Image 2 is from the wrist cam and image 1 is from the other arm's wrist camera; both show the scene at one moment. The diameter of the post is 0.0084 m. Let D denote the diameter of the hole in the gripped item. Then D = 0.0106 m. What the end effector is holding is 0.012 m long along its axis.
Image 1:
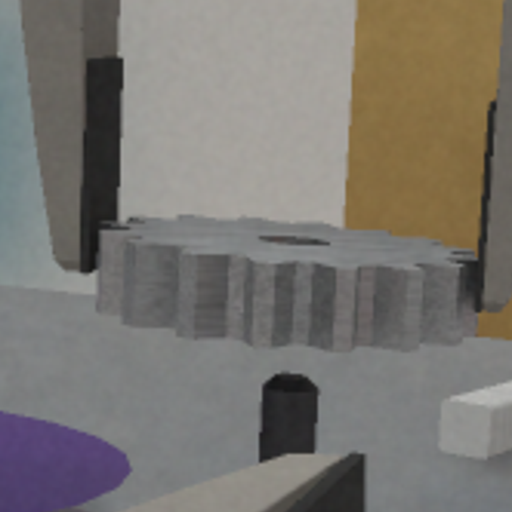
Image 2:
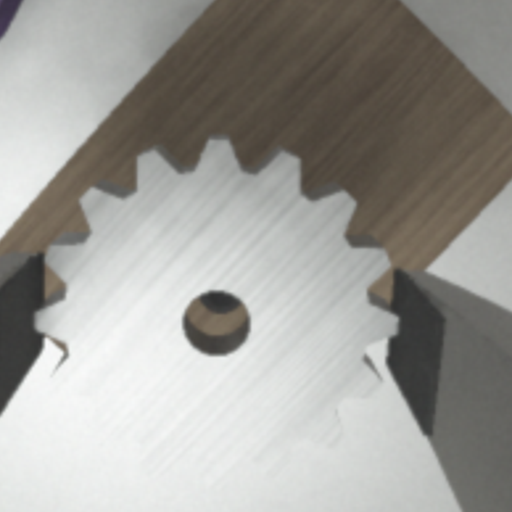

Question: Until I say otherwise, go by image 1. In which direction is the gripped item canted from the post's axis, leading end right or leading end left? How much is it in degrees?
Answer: 0°
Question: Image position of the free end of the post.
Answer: (291, 376)
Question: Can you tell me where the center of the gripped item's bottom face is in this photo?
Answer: (290, 318)
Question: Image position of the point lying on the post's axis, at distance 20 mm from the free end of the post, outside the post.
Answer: (298, 246)
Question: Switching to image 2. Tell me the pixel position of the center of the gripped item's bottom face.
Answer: (217, 304)
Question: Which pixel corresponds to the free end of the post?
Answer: (221, 293)
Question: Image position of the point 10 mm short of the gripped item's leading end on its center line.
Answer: (216, 320)
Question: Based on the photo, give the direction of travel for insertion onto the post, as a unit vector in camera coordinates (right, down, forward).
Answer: [-0.02, -0.22, 0.98]
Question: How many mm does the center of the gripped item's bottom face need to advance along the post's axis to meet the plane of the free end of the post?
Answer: 8.9 mm
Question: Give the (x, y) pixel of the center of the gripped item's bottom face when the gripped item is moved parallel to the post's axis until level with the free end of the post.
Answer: (217, 292)
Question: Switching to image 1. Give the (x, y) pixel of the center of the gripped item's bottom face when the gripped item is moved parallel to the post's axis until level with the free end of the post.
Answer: (287, 375)
